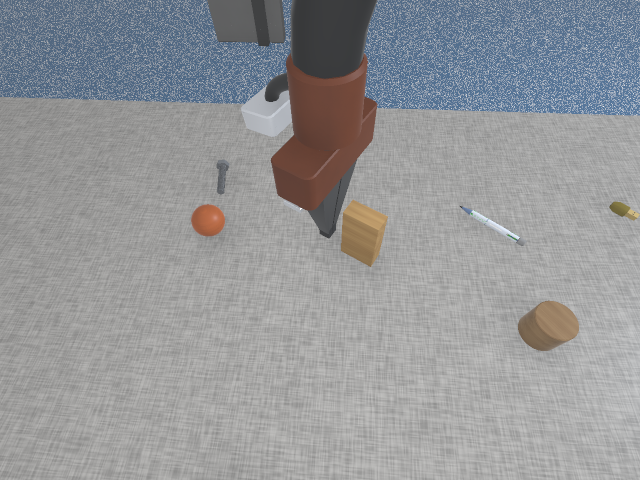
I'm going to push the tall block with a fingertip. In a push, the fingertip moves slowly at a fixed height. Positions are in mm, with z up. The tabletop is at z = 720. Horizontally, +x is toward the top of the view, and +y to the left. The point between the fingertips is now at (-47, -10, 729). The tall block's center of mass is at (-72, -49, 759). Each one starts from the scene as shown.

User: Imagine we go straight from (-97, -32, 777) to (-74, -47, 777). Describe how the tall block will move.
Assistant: It starts to tip over.

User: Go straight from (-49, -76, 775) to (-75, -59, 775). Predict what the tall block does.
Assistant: It starts to tip over.

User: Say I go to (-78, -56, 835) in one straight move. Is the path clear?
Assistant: No.

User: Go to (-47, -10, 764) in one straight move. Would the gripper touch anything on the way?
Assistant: No
